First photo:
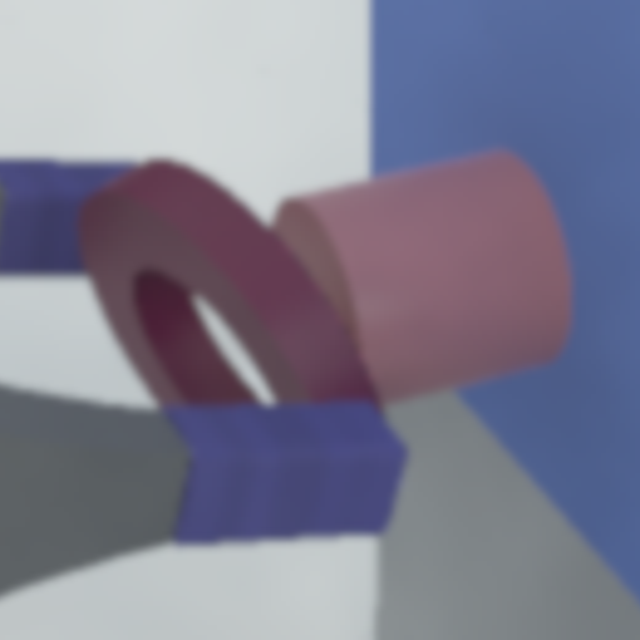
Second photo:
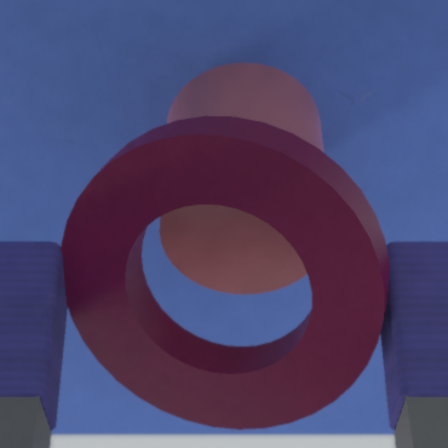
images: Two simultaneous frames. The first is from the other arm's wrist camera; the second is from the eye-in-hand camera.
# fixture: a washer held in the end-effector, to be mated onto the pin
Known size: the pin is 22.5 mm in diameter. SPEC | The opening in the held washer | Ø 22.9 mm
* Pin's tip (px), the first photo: (314, 308)
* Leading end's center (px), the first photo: (259, 334)
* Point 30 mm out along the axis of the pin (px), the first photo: (24, 378)
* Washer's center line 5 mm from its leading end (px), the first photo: (220, 361)
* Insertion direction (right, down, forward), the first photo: [0.88, -0.28, 0.39]
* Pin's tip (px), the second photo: (246, 232)
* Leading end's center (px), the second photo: (229, 267)
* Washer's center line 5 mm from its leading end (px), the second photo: (219, 286)
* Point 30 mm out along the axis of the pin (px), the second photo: (250, 412)
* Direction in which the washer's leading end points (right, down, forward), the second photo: [0.24, -0.46, 0.85]
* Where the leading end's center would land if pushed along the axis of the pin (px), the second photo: (229, 232)
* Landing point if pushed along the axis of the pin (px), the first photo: (323, 318)

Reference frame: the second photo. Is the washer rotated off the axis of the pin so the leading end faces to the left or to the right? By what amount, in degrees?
Right, 13°

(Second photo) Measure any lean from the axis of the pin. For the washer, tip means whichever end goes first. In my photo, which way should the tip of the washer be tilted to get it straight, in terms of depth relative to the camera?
Toward the camera

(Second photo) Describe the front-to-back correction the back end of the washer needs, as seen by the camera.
Leaning away from the camera

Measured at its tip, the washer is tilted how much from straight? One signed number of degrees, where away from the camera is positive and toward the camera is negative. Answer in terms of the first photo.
+3°

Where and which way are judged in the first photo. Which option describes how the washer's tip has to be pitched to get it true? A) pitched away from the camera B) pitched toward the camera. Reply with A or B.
B
